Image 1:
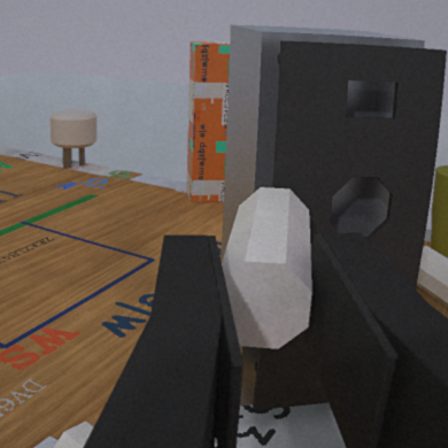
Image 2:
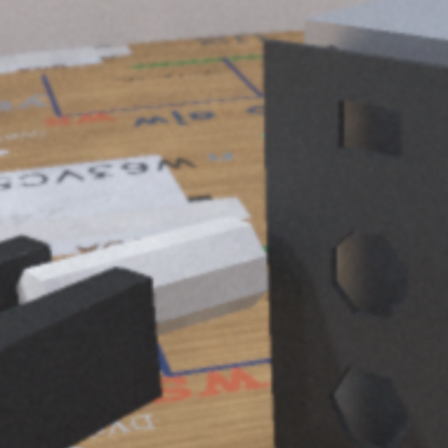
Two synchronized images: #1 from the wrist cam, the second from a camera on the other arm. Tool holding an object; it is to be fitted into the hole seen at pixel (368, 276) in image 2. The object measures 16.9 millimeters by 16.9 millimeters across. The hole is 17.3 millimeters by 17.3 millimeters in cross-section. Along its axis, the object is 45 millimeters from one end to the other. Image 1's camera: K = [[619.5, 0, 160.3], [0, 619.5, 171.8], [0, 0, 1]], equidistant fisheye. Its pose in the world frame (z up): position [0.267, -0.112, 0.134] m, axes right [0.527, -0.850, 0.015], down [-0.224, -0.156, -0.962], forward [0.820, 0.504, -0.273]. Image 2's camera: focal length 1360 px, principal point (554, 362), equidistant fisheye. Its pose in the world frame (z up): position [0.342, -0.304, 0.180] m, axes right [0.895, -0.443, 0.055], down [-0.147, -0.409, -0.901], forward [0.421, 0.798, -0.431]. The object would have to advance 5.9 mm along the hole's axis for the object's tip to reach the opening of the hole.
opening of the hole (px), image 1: (361, 208)
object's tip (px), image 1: (273, 221)
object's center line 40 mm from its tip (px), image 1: (263, 295)
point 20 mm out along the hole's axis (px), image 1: (394, 236)
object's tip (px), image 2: (242, 261)
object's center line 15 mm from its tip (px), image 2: (177, 279)
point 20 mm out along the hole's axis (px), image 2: (305, 312)
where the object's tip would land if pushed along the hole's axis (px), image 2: (260, 251)
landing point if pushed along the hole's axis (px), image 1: (267, 213)
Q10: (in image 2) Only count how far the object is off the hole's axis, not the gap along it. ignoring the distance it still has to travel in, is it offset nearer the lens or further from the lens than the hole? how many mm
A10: further from the lens, 22 mm
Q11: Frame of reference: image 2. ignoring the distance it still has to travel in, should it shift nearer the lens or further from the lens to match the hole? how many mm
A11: nearer the lens, 22 mm
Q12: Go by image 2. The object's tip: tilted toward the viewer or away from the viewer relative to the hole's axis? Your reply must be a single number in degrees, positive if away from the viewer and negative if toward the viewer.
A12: -14
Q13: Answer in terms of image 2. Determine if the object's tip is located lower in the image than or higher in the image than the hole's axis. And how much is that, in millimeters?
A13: higher, 14 mm
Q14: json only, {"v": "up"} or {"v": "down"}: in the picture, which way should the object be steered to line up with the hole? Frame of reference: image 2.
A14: {"v": "down"}
